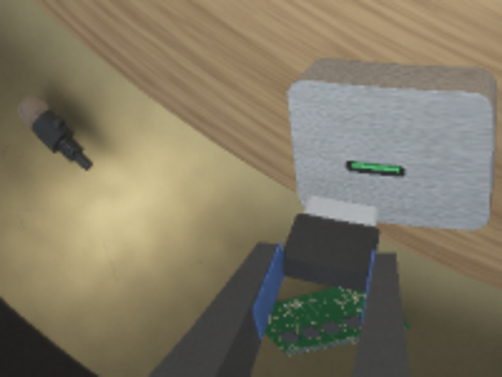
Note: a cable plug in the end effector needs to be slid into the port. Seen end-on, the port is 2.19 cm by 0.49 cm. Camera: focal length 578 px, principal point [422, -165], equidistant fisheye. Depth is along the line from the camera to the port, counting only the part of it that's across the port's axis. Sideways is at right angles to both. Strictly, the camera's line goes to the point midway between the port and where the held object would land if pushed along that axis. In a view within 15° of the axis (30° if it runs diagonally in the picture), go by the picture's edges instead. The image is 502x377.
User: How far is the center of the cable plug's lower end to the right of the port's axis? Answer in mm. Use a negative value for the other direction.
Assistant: -4

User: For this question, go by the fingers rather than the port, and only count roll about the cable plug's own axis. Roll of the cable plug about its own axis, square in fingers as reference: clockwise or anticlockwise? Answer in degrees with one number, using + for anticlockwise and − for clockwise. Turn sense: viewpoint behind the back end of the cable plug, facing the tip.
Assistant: -9

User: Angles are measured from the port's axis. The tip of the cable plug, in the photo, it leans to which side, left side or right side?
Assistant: left

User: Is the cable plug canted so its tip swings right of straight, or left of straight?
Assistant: Left

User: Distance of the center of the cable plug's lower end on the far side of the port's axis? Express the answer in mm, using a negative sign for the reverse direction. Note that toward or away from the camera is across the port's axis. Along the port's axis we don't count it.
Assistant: -4

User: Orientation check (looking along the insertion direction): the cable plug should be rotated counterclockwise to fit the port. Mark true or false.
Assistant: True

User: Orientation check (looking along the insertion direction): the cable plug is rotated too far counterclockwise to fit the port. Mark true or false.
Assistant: False
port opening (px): [374, 169]
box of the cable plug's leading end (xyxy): [308, 195, 377, 216]
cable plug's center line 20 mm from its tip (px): [332, 246]
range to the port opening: 21.1 cm
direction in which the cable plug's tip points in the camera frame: [0.02, 0.01, 1.00]
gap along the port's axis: 31 mm
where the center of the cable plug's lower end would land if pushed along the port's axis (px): [369, 157]
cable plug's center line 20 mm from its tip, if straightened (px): [321, 245]
